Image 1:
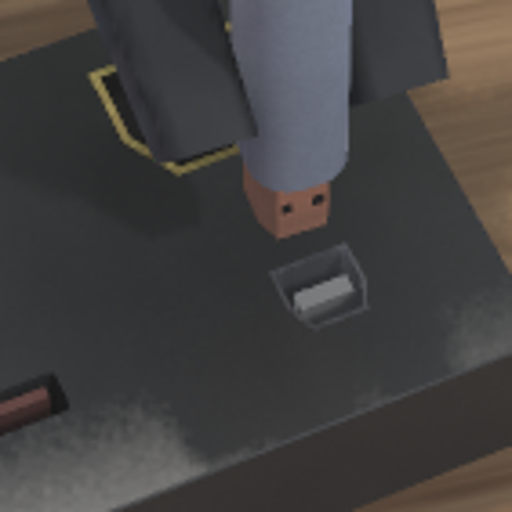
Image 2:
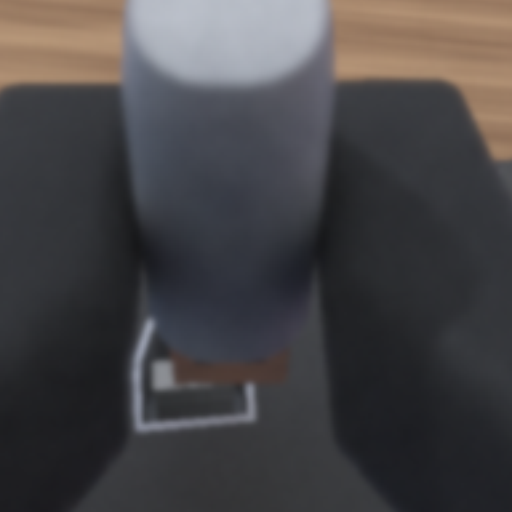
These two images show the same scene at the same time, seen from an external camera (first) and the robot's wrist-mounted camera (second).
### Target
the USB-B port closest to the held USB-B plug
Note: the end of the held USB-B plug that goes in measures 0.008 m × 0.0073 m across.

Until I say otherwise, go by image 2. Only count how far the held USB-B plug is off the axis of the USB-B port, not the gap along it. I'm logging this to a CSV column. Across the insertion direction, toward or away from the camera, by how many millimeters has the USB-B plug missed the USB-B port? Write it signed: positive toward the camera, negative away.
2.5

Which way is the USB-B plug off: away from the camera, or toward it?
toward

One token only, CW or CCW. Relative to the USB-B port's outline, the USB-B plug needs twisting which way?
CCW

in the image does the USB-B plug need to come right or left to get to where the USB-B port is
left
